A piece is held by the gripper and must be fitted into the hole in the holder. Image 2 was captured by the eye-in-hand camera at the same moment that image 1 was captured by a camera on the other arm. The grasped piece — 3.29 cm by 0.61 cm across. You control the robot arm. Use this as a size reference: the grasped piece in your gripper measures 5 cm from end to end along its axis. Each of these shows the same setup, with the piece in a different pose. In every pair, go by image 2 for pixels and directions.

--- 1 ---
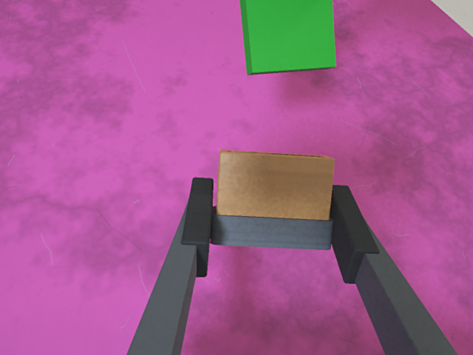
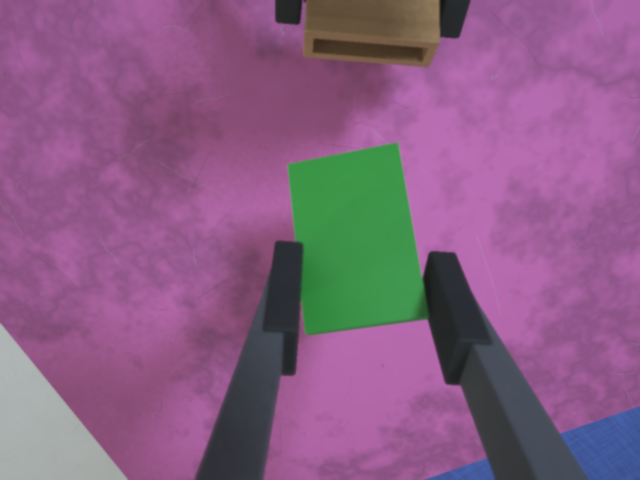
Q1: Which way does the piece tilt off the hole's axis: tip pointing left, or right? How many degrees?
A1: left, 9.5°

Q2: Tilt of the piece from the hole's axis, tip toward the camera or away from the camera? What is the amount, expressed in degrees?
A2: away, 0.1°

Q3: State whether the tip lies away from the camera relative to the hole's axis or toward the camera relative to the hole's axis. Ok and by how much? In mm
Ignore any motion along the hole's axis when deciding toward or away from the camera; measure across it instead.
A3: away, 9.9 mm

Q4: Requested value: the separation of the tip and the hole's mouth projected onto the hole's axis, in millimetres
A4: 29.7 mm

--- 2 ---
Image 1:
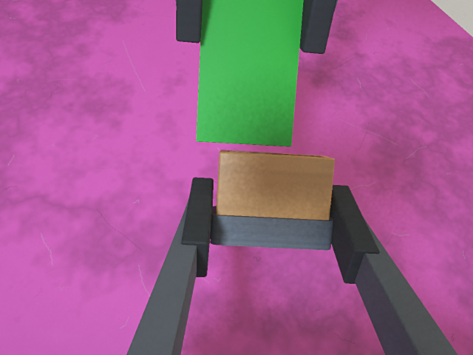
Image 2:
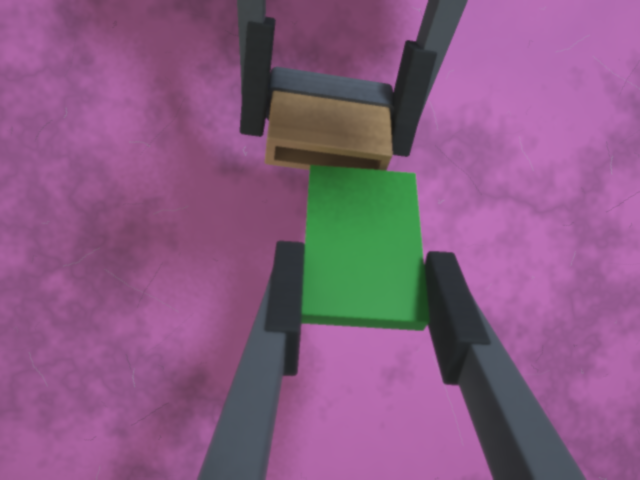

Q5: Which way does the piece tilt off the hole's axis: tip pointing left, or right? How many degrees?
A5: right, 0.1°

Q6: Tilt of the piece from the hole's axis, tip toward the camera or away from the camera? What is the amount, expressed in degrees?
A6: 0.0°

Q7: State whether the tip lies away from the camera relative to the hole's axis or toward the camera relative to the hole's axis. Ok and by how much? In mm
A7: away, 3.8 mm

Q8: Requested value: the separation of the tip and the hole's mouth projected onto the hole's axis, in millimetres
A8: 2.7 mm

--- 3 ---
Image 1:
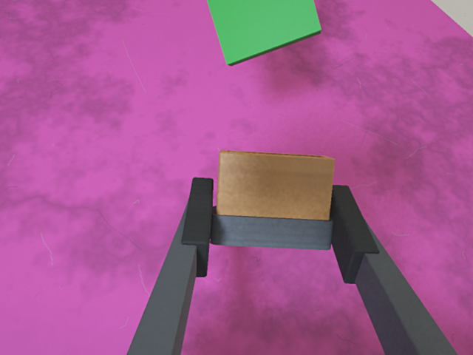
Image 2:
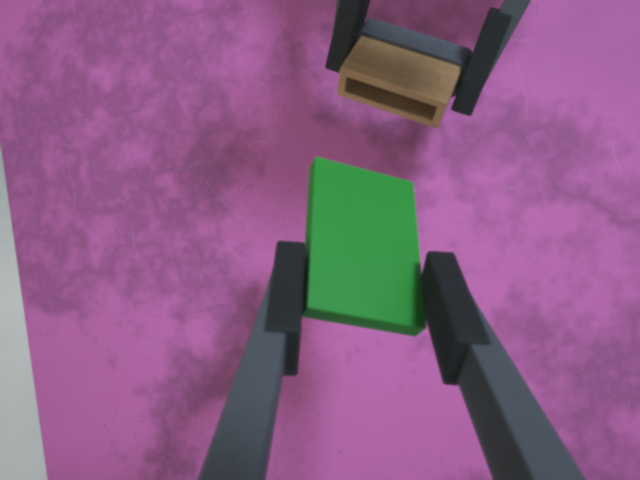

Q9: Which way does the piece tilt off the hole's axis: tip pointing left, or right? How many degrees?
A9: left, 20.6°

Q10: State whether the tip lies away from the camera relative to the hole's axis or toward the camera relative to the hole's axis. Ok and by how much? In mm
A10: away, 2.0 mm

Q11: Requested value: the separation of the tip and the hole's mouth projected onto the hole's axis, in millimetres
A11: 35.2 mm

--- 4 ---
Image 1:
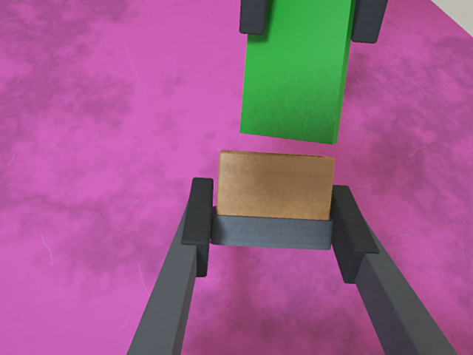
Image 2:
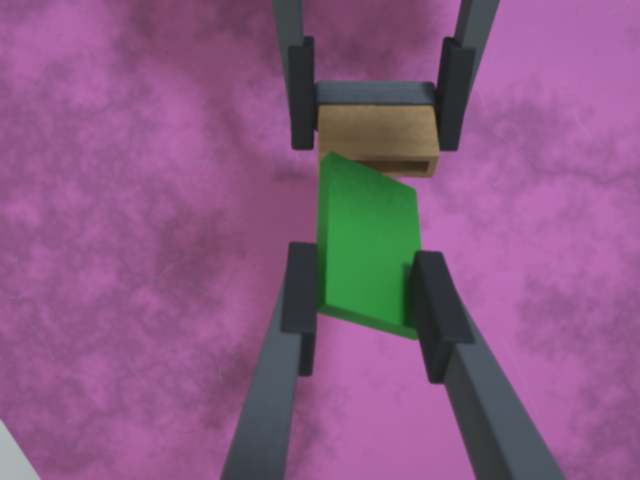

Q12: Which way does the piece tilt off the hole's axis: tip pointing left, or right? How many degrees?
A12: right, 0.6°

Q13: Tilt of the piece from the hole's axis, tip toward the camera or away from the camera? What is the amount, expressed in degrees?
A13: away, 3.5°

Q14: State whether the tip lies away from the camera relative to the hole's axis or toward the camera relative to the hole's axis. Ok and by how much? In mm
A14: toward, 3.0 mm

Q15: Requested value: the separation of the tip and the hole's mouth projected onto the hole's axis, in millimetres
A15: 5.7 mm

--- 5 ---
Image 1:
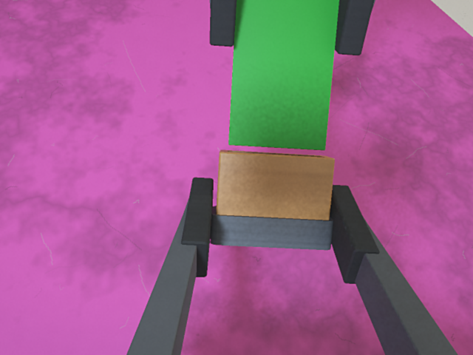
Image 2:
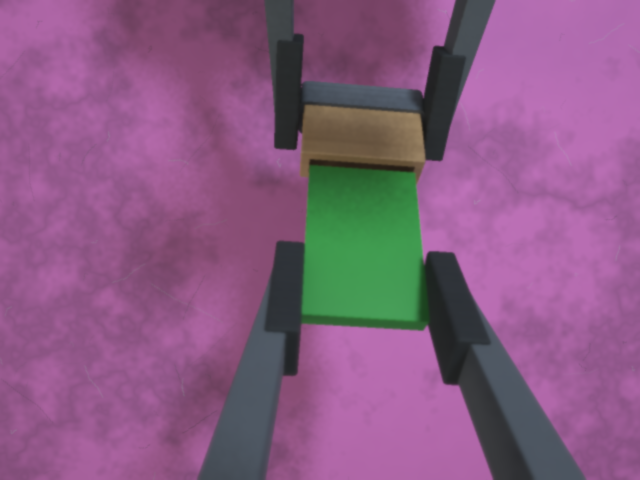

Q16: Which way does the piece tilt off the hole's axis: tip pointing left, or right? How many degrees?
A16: left, 0.1°

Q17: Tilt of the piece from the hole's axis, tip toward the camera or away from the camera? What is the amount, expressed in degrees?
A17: 0.0°

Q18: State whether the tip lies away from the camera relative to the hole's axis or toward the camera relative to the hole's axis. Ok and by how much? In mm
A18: 0.0 mm

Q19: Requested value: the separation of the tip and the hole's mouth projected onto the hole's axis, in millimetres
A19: 2.3 mm

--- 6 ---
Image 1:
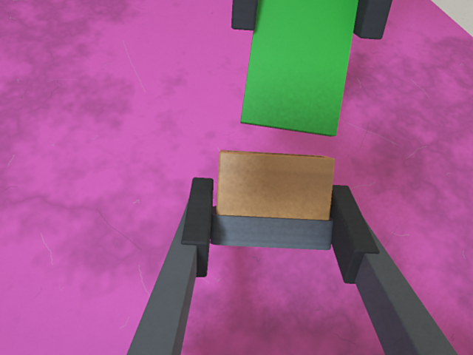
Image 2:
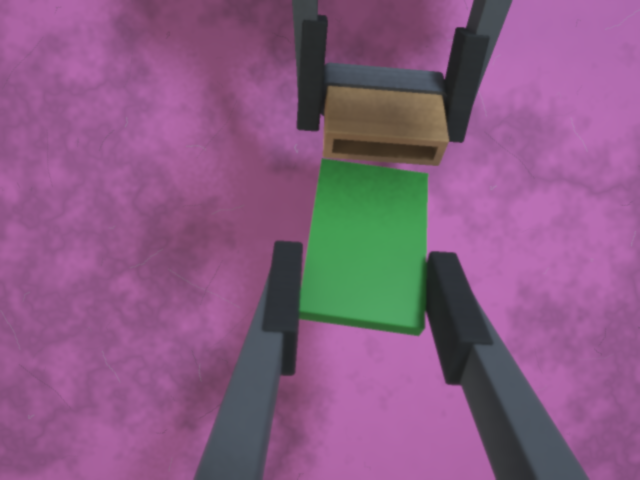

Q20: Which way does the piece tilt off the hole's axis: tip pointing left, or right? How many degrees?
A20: right, 5.6°

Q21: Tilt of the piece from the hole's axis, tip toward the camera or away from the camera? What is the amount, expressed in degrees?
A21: toward, 2.9°

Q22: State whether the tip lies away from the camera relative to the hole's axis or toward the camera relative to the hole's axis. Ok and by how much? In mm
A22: away, 0.2 mm

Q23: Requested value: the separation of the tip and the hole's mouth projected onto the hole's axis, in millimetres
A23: 8.6 mm
